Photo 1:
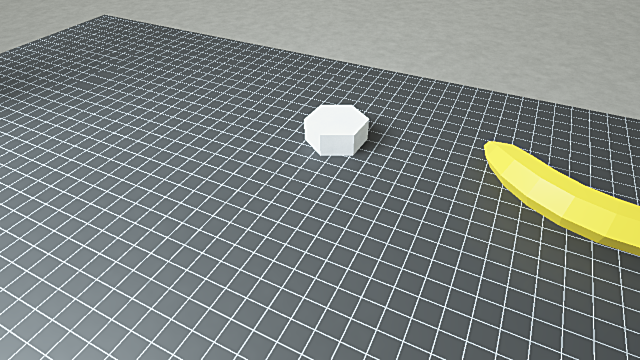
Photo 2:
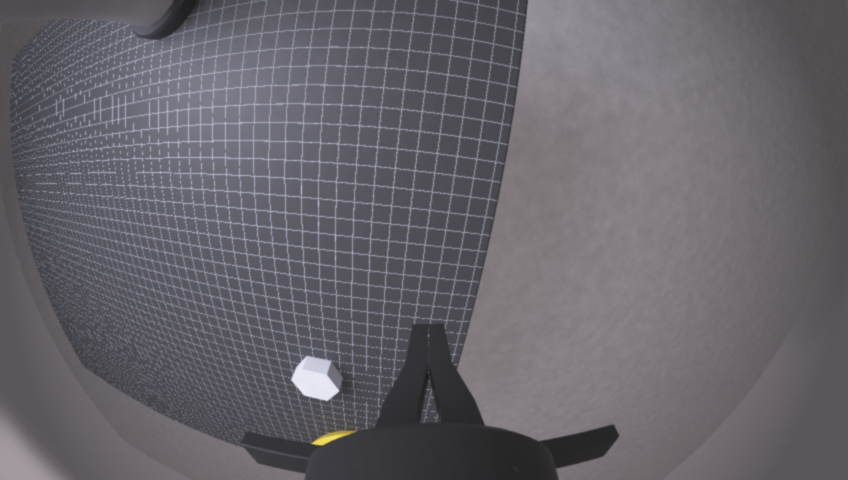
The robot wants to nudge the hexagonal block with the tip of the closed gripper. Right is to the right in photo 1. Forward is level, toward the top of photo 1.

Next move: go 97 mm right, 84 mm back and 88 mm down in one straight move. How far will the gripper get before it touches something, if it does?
All the way
